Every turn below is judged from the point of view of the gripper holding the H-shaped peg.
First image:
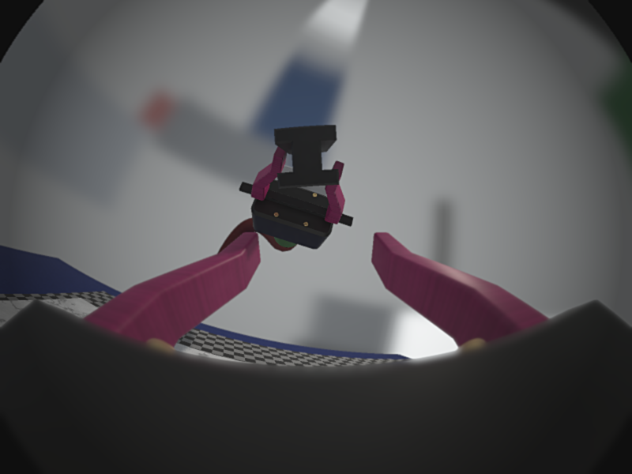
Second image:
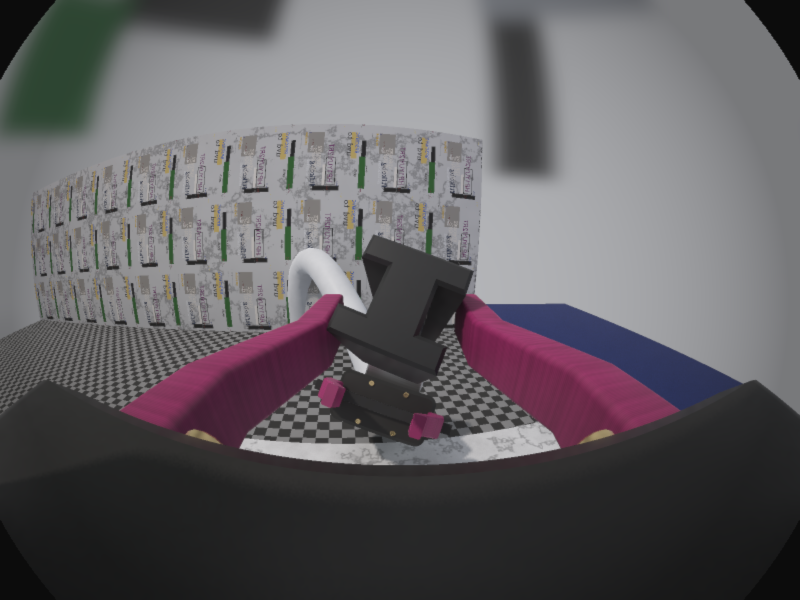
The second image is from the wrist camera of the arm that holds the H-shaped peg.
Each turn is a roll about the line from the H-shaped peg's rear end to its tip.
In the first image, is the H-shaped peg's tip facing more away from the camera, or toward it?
toward
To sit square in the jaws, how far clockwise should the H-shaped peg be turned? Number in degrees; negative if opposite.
-22
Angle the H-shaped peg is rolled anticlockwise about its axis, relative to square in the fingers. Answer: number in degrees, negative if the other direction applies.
-22
